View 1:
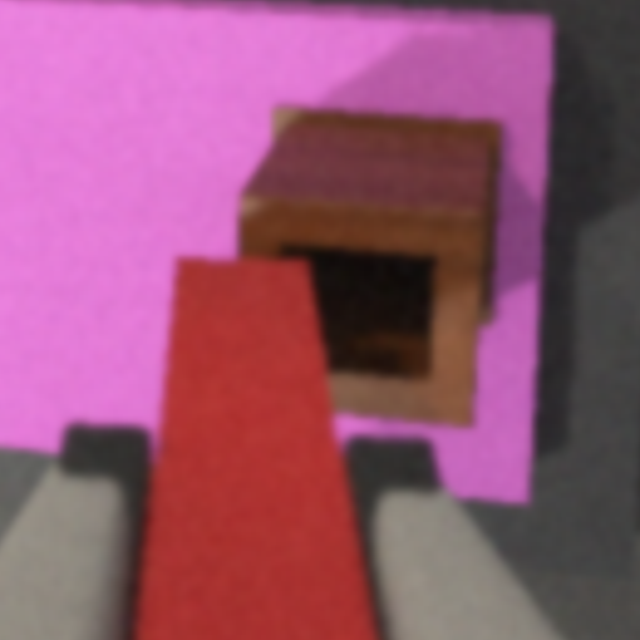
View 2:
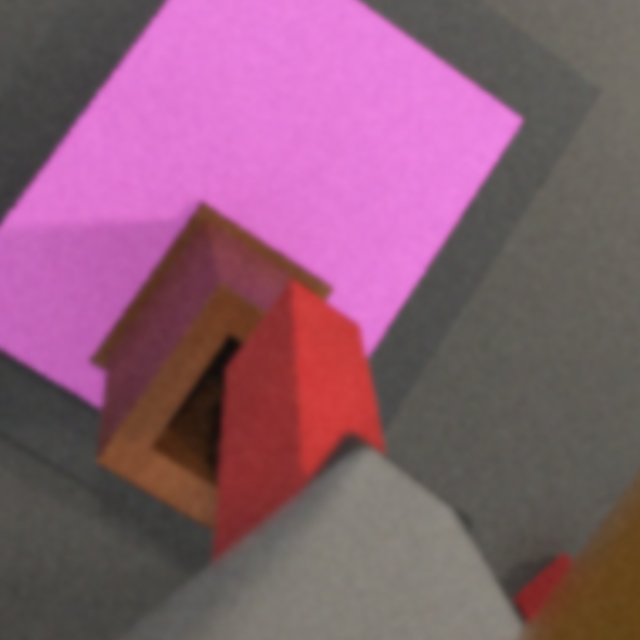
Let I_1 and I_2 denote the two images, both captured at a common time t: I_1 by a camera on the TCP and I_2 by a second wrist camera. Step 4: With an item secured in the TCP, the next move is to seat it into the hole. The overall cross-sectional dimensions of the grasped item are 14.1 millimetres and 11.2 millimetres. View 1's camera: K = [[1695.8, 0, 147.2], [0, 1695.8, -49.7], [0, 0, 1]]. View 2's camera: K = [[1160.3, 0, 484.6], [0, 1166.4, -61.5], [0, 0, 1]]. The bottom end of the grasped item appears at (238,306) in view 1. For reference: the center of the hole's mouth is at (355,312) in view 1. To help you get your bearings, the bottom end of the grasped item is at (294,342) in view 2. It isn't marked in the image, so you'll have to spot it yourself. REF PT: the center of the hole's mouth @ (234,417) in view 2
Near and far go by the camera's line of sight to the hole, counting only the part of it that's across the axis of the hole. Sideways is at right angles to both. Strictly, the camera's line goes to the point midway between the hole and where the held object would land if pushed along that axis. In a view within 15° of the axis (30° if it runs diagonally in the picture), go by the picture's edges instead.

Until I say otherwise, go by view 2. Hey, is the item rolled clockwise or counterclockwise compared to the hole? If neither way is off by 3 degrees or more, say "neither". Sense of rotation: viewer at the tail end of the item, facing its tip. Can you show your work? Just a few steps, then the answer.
Across its tip, its midline runs from (265,324) to (322,360)
Matched to the hole, that would run from (265,324) to (322,360)
So it's rolled about 0°
So: neither

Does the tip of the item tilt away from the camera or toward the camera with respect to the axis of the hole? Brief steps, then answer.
If it were straight, the item would be seen about 18° from end-on
It's seen about 24° from end-on
Its tail end leans 24 - 18 = 6° away from the camera, so its tip points toward the camera
So: toward

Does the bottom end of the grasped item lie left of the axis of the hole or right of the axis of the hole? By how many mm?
right, 9.9 mm

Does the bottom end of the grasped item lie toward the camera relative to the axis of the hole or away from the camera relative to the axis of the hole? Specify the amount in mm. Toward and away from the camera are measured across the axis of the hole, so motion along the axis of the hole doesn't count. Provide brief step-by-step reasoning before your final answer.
View 2: tip at (294,342), hole at (234,417)
View 1: tip at (238,306), hole at (355,312)
Let g be the gap along the axis, d the offset away from view 2's camera, and s the offset to the right in view 2
s ≈ 9.9 mm
In view 2 it looks -6.8 mm out along the axis: 0.34 g + 0.94 d - 0.08 s = -6.8
In view 1 it looks 3.1 mm out along the axis: 0.3 g - 0.86 d - 0.41 s = 3.1
Solving: g = 2.7 mm, d = -7.4 mm
So: toward, 7.4 mm

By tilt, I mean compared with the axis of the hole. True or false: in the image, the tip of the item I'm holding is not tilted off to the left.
True
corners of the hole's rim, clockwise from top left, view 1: (279,241), (437,254), (431,383), (274,367)
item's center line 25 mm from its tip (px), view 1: (241,386)
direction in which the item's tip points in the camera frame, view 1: [0.04, -0.09, 1.00]
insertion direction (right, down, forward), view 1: [0.20, -0.08, 0.98]
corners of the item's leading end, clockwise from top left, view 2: (292,286), (349,323), (295,398), (237,362)
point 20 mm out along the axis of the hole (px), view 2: (246,479)
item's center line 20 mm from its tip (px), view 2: (298,417)
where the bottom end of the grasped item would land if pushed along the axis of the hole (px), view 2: (291,336)
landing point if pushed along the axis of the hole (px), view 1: (242,299)
